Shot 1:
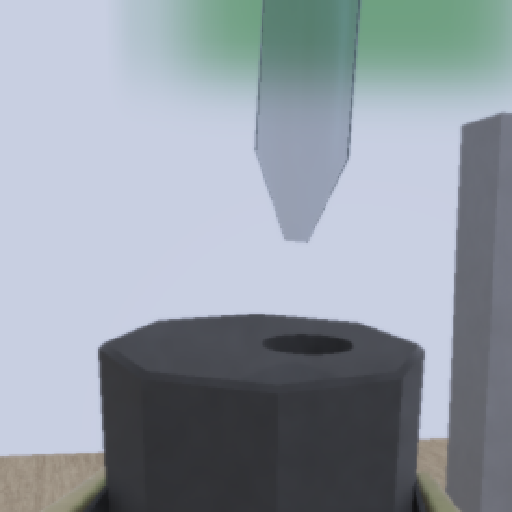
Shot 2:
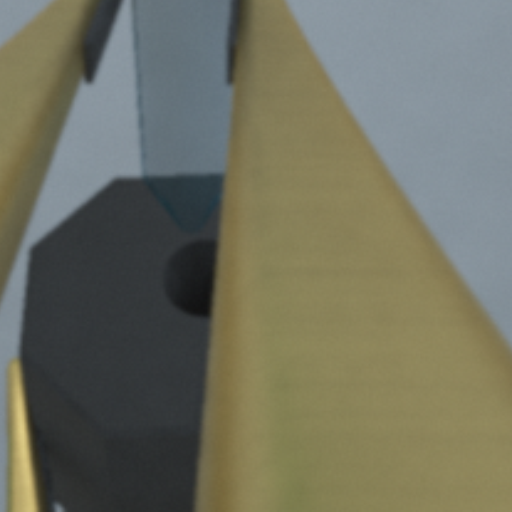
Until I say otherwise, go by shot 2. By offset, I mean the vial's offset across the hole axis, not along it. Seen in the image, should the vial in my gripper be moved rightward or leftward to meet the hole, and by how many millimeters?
Rightward, 2.2 mm

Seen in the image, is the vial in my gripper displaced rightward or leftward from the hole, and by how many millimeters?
Leftward, 2.2 mm

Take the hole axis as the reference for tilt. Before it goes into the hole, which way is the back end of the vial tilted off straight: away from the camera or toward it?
The back end is tilted 7° away from the camera.

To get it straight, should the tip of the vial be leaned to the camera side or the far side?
Lean it 7° to the far side.
